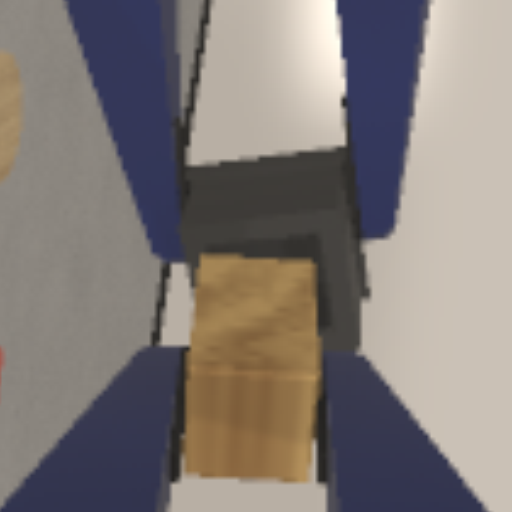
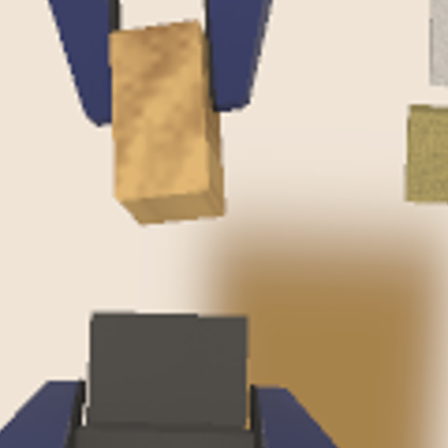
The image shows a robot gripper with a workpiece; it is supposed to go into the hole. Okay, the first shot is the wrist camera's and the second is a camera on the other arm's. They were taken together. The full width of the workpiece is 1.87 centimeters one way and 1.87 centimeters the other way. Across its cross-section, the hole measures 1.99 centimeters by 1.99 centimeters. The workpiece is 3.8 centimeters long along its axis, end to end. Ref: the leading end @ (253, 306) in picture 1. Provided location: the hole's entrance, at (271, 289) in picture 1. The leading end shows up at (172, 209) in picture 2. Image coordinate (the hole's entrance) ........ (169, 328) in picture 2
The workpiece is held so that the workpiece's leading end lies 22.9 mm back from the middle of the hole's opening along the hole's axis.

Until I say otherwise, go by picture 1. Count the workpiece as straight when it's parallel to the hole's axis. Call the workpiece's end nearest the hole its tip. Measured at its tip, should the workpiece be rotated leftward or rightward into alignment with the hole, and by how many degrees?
Rightward, 4°

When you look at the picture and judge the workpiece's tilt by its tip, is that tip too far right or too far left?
The tip is too far left.

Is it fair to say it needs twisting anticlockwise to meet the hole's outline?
Yes

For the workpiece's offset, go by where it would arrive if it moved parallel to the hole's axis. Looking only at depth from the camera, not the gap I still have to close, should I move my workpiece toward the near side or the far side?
Toward the far side.

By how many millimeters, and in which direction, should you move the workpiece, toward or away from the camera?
8.5 mm away from the camera

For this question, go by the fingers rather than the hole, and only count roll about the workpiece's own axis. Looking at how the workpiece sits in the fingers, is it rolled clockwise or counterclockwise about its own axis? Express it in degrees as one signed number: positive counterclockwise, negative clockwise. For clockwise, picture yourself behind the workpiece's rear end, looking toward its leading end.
-2

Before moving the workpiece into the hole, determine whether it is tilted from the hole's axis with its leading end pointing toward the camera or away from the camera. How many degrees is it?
Away, 1°

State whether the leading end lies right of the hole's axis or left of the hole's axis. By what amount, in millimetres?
Left, 2.7 mm

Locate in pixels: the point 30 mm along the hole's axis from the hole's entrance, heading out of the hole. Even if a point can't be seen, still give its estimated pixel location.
(257, 372)

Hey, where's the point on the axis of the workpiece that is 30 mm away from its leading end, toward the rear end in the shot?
(250, 400)

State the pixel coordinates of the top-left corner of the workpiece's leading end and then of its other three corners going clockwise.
(204, 256), (308, 263), (299, 354), (199, 347)

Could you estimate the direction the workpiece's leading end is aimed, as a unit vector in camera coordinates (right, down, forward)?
[-0.01, -0.51, 0.86]

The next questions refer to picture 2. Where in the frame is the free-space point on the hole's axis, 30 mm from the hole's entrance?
(173, 190)

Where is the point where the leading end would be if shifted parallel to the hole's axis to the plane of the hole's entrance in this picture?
(168, 320)

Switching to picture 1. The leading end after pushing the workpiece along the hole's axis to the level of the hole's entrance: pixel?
(263, 247)

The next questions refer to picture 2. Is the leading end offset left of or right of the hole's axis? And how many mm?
Left, 0.1 mm
